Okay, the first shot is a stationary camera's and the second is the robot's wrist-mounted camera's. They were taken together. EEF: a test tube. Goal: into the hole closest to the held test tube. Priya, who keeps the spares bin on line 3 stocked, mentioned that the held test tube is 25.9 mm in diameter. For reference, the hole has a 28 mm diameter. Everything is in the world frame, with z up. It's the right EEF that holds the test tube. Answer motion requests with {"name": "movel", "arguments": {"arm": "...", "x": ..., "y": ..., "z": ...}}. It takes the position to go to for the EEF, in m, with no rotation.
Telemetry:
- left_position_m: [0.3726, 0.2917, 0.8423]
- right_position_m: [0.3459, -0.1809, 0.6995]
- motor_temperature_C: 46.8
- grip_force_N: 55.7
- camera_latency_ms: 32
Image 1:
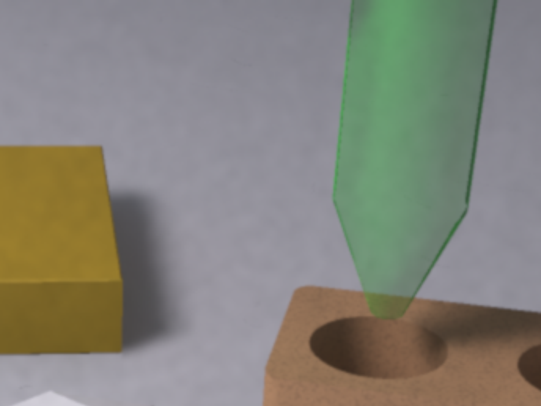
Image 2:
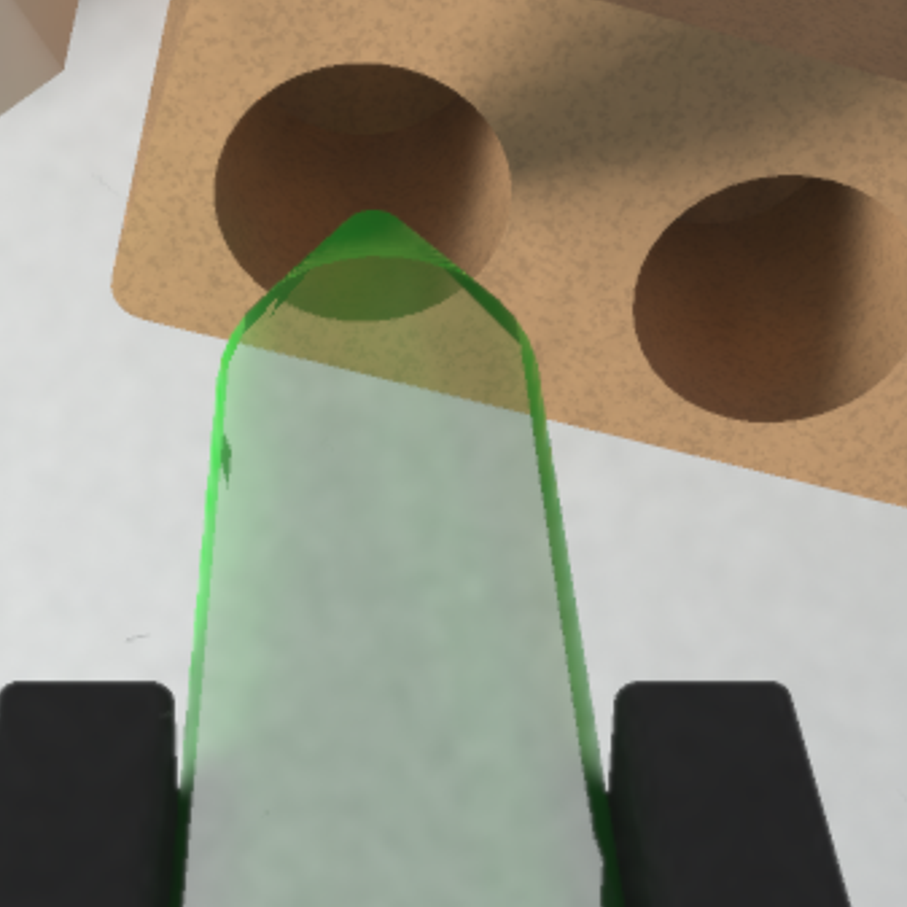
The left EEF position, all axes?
[0.3726, 0.2917, 0.8423]
